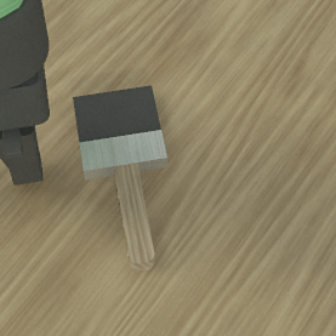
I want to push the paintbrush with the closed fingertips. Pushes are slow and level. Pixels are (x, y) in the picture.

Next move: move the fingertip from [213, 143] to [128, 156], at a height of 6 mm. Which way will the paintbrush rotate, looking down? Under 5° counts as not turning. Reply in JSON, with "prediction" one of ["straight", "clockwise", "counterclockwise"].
{"prediction": "straight"}
